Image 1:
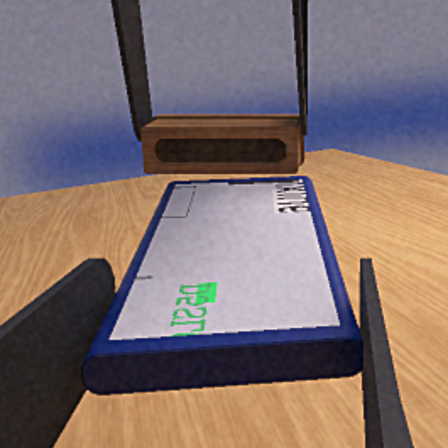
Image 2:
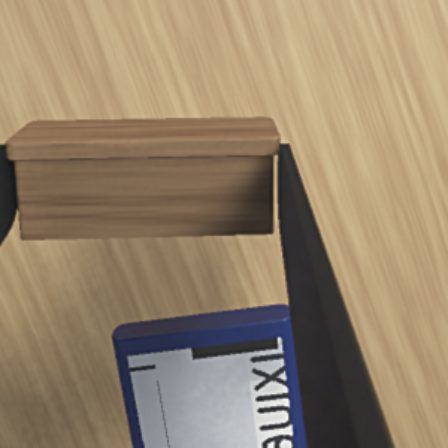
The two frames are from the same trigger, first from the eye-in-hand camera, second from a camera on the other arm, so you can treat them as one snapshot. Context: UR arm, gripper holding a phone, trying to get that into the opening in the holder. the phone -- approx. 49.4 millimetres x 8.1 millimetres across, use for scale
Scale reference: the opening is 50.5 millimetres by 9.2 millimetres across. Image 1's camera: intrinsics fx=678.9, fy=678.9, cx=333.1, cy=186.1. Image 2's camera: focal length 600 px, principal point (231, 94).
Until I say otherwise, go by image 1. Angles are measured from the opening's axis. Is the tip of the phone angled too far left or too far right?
Too far left
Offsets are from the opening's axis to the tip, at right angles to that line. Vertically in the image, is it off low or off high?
Low
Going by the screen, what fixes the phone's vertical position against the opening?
Bring it higher
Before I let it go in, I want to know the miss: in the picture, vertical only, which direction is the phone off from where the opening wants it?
Down
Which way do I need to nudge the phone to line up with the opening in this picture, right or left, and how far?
Left, 12.0 mm
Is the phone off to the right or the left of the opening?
It's off to the right.
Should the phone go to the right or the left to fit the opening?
It should go to the left.
